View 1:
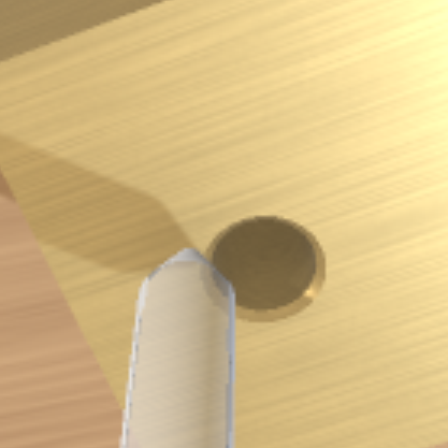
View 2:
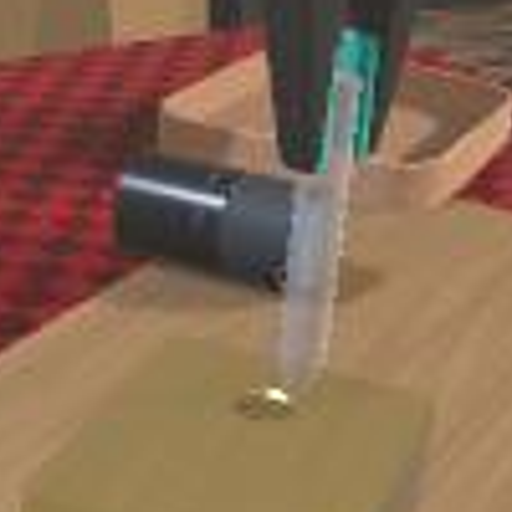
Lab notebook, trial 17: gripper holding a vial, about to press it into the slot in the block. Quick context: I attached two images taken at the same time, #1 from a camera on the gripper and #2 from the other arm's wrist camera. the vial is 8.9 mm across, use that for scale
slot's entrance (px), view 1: [263, 270]
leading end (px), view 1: [189, 257]
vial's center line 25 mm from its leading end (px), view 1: [179, 413]
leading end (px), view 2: [295, 395]
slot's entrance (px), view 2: [264, 404]
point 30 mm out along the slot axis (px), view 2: [278, 252]
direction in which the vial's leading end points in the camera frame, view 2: [-0.03, 0.86, 0.50]
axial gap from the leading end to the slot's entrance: 0.2 mm
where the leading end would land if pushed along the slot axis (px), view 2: [295, 395]
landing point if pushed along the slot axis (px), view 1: [189, 256]
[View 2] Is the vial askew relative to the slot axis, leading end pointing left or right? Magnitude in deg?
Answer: left, 1 degree
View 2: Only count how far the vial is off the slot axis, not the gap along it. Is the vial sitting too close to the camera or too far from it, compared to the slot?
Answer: Too far
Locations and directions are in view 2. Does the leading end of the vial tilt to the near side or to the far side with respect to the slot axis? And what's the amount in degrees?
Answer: near side, 2 degrees
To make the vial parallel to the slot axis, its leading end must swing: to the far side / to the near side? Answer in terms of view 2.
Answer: far side
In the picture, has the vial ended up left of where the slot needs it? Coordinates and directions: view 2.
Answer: No
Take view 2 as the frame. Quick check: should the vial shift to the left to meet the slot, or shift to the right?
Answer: It should shift to the left.
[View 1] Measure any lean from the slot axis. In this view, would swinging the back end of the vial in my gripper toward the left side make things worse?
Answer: Yes
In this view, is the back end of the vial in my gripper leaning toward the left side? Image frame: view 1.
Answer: Yes
